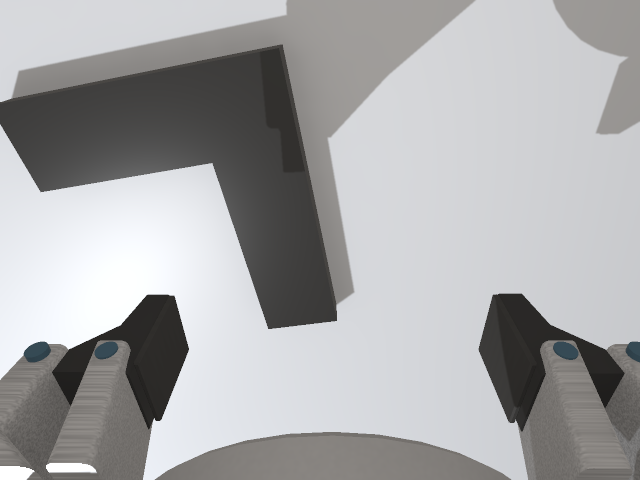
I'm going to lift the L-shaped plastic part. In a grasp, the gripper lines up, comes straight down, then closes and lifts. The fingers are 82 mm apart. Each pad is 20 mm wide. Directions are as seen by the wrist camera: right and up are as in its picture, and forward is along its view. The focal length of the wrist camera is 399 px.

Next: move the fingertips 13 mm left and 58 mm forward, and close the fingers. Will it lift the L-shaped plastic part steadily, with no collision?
Yes

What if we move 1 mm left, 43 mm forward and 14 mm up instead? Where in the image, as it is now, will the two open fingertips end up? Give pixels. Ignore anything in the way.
(218, 263) and (434, 262)

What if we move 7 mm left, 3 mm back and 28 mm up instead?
(152, 220) and (463, 217)
